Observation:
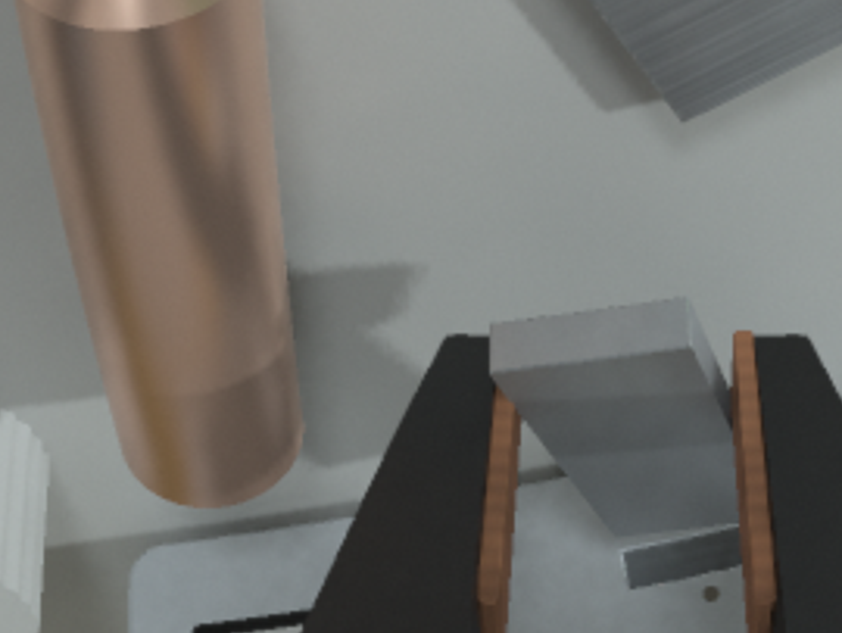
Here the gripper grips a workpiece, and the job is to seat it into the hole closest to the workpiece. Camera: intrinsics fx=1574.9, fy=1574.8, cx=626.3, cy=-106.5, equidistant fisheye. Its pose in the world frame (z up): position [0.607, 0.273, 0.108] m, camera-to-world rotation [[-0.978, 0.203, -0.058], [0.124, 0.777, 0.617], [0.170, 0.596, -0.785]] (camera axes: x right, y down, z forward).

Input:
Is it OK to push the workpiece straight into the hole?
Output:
No. Tilt the workpiece's rear end 7 degrees right and 9 degrees away from the camera, pivoting on its tip. Roll it 9 degrees counterclockwise, as seen from its rear end. Then guide it straight in.
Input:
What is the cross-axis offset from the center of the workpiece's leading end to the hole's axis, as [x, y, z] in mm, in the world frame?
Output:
[0.0, 0.0, 0.2]
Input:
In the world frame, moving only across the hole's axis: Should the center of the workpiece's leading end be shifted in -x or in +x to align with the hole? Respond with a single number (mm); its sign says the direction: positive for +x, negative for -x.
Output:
0
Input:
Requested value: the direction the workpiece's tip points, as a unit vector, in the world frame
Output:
[-0.13, 0.98, -0.15]
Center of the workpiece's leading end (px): (692, 508)
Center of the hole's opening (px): (701, 553)
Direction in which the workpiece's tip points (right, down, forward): [0.22, 0.64, 0.73]
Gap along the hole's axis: 11 mm
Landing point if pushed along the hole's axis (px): (701, 552)
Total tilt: 12 degrees
